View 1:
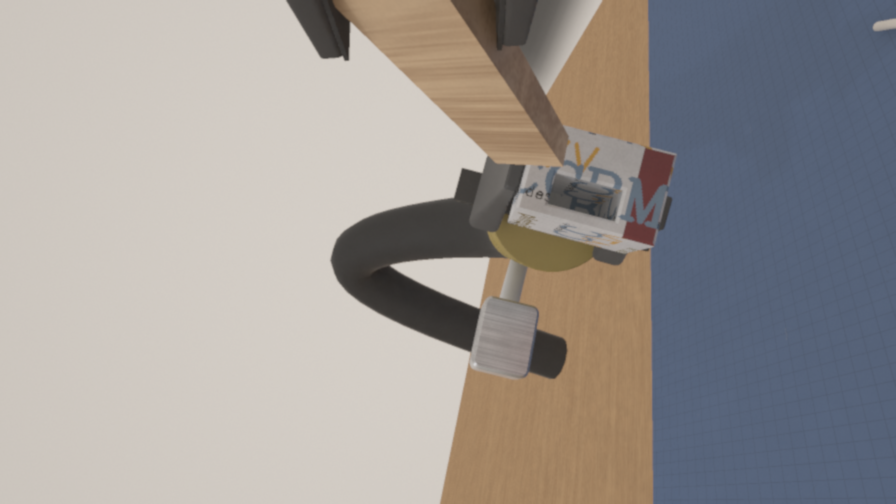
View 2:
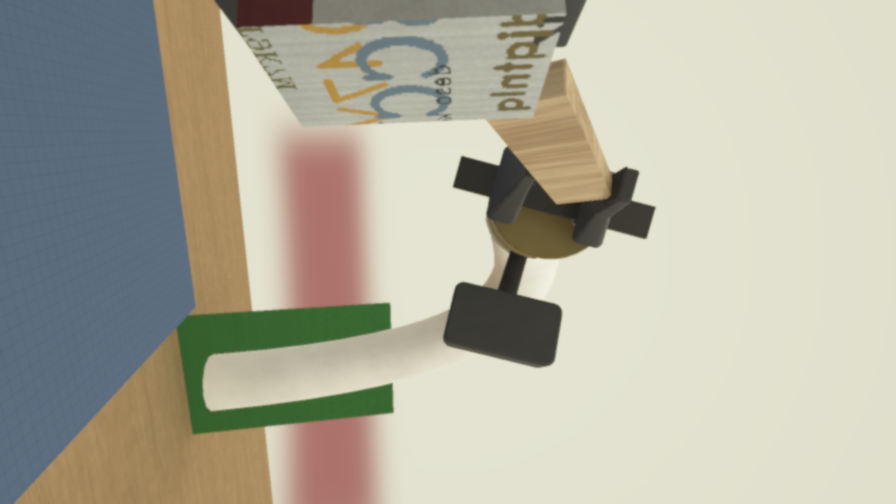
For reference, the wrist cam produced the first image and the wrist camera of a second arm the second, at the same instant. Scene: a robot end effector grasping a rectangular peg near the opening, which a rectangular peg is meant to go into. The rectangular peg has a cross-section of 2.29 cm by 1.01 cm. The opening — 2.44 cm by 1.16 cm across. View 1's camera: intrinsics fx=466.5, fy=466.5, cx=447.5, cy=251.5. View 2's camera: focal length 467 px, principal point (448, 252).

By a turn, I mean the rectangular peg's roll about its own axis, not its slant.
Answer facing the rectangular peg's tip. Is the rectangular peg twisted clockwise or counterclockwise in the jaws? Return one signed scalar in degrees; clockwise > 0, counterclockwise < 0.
-16

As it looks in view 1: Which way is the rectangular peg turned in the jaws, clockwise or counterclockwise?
Clockwise

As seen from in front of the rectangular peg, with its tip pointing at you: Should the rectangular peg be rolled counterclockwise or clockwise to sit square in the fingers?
Clockwise

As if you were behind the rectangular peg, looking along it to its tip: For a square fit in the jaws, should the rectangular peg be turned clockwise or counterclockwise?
Counterclockwise
